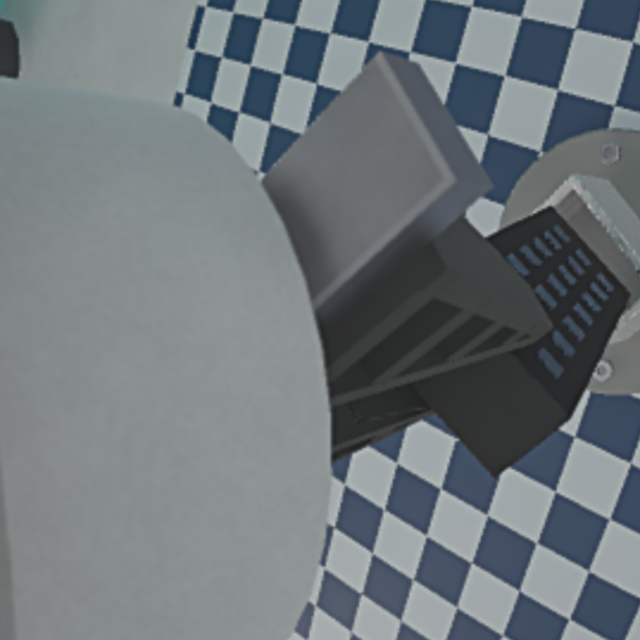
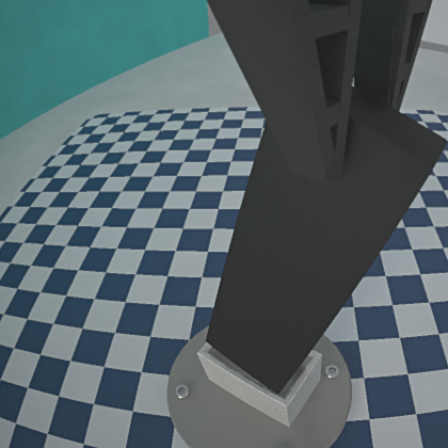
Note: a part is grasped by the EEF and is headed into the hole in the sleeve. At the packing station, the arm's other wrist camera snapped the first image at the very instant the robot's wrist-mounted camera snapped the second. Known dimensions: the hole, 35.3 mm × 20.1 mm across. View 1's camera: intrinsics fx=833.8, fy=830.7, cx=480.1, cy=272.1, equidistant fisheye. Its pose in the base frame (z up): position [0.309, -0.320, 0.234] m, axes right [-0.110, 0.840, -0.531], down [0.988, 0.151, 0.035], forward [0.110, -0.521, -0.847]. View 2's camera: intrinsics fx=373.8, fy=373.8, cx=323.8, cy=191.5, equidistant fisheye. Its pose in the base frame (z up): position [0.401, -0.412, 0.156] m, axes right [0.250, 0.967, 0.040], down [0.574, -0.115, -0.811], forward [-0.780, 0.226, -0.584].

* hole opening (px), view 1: x=584, y=260
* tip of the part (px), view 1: x=568, y=269
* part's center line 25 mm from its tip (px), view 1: x=551, y=286
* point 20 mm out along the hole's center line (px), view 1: x=550, y=262
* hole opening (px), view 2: x=258, y=354
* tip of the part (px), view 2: x=253, y=353
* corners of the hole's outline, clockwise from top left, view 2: x=236, y=316, x=312, y=355, x=284, y=397, x=206, y=351
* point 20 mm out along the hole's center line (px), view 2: x=252, y=326
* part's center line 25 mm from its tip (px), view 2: x=270, y=319
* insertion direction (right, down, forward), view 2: [-0.04, 0.81, 0.58]
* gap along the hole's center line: 5.6 mm
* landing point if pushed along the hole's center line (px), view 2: x=255, y=360
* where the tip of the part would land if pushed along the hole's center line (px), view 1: x=577, y=268

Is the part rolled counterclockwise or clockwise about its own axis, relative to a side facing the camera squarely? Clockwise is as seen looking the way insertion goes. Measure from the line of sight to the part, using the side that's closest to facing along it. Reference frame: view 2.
clockwise

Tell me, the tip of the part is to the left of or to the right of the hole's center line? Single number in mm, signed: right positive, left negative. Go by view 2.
-1.6

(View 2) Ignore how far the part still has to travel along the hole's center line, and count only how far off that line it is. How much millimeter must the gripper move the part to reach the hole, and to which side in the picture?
1.6 mm to the right

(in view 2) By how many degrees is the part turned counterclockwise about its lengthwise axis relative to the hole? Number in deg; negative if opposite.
0

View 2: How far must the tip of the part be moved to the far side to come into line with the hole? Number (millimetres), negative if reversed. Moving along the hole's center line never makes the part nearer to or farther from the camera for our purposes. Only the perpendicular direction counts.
2.4

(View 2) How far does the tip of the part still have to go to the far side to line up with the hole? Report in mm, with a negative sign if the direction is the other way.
2.4

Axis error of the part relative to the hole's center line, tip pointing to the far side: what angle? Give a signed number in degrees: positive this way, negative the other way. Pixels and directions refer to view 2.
6

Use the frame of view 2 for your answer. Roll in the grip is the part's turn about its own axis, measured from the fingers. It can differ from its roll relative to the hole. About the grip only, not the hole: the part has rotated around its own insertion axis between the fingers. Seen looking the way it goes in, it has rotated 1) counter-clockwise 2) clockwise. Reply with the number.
1

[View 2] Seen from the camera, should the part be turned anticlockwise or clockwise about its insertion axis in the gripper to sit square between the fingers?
Clockwise

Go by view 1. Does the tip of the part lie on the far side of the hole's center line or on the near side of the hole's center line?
far side

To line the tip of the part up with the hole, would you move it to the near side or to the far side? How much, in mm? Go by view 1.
2.0 mm to the near side
